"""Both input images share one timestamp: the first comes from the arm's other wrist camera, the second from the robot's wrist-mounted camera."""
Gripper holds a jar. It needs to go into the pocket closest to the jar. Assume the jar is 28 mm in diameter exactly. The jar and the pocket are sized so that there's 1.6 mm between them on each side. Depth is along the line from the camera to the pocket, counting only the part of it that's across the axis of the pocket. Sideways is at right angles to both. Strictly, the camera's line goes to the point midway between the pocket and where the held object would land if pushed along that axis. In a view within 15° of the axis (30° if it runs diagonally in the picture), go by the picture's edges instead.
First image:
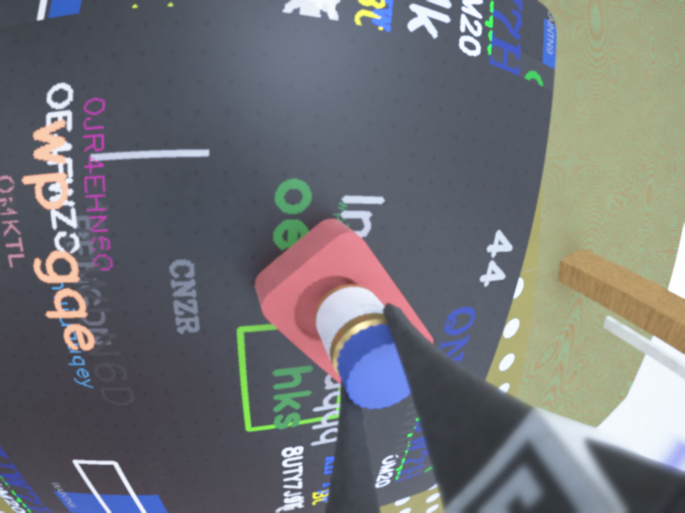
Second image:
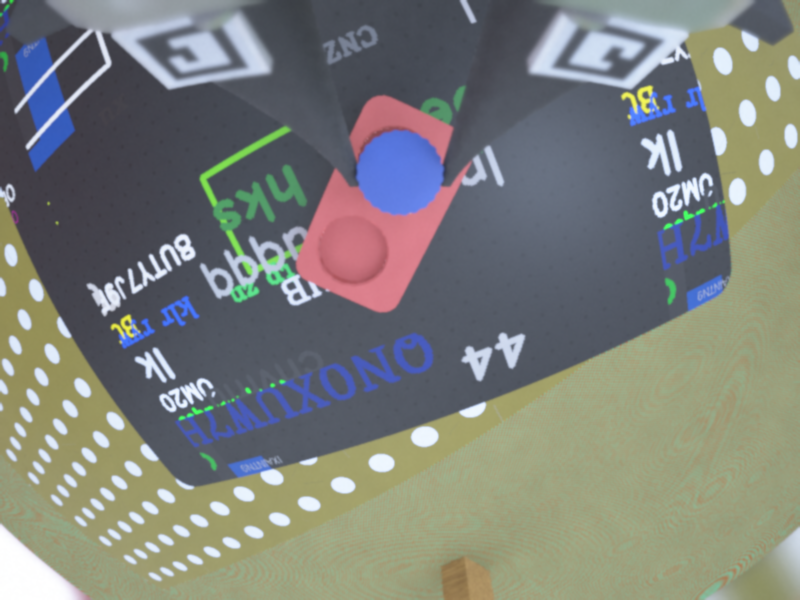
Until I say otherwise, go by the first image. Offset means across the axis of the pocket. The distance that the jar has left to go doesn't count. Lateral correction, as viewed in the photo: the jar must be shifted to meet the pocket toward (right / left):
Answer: Left
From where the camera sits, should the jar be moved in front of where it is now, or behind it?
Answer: in front
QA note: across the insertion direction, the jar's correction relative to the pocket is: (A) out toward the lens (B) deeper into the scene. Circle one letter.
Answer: A
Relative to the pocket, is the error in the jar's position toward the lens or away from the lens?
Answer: Away from the lens
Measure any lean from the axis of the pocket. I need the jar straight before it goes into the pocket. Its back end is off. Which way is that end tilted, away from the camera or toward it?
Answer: Toward the camera.
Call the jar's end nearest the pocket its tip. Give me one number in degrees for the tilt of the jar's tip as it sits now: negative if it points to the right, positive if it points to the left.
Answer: -3°
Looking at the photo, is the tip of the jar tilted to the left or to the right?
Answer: To the right.
